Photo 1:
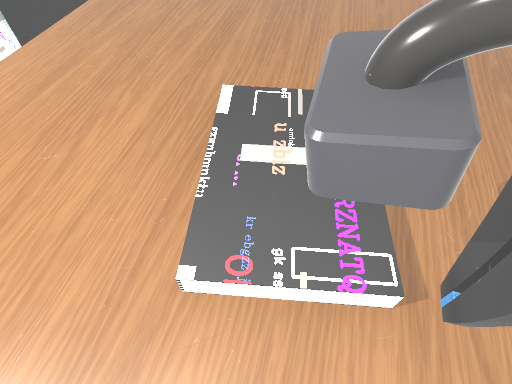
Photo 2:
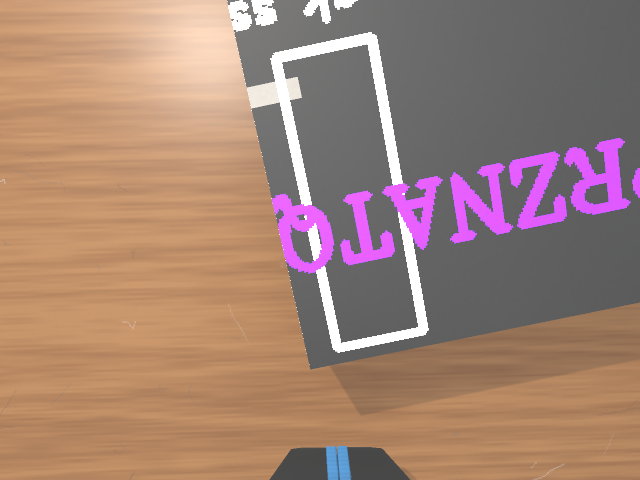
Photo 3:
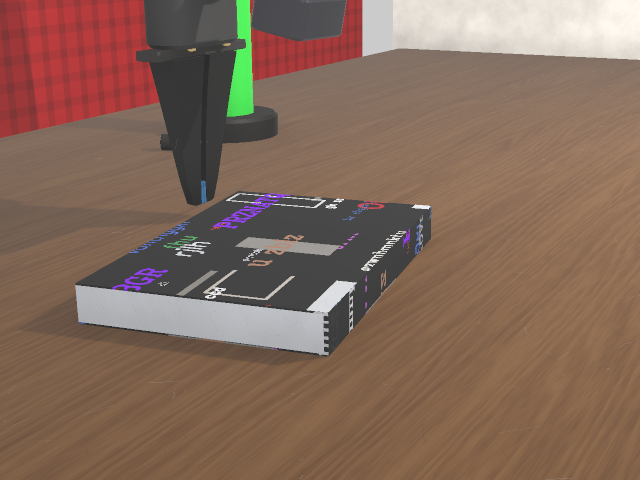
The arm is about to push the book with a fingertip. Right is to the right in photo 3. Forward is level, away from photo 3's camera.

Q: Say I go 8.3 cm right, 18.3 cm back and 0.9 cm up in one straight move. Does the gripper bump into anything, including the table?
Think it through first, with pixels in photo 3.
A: Path of the gripper's tip: (200, 202) to (333, 282)
Height above the table: 1.1 cm to 2.0 cm
After 3.1 cm, a finger hits the book at (231, 195).
Answer: Yes
